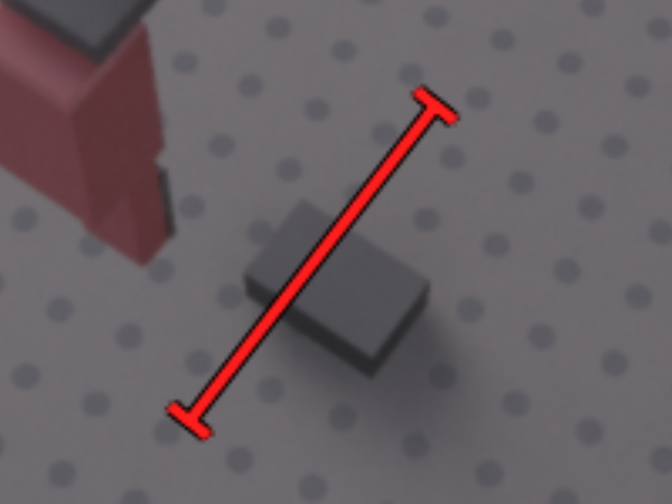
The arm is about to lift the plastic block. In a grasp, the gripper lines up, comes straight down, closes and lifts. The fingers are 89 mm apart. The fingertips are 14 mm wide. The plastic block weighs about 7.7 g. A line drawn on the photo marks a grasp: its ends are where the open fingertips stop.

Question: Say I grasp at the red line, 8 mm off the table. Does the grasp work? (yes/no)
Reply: yes
